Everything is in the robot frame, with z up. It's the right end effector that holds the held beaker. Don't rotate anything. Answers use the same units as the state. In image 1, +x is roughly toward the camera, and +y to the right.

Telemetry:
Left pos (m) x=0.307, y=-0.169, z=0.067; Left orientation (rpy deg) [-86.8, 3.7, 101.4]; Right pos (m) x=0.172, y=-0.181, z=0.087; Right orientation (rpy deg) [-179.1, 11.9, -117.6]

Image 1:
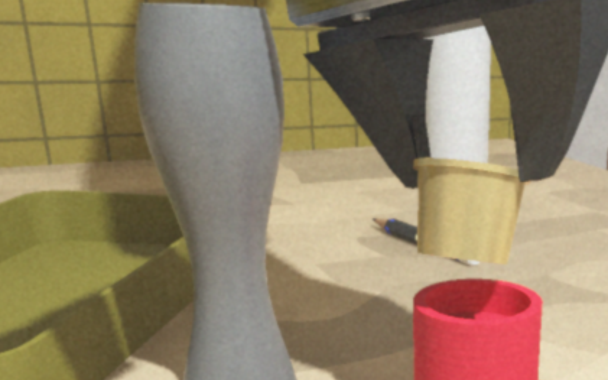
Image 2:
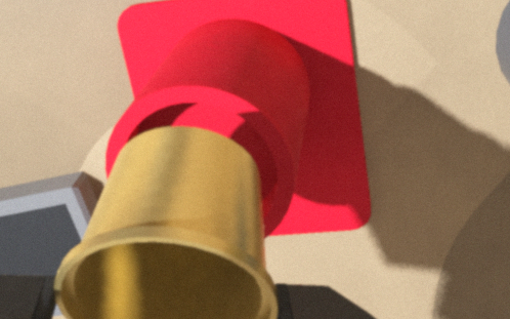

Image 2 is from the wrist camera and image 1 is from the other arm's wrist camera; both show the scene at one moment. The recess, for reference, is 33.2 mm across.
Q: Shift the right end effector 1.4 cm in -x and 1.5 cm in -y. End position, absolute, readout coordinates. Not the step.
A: x=0.158, y=-0.196, z=0.087
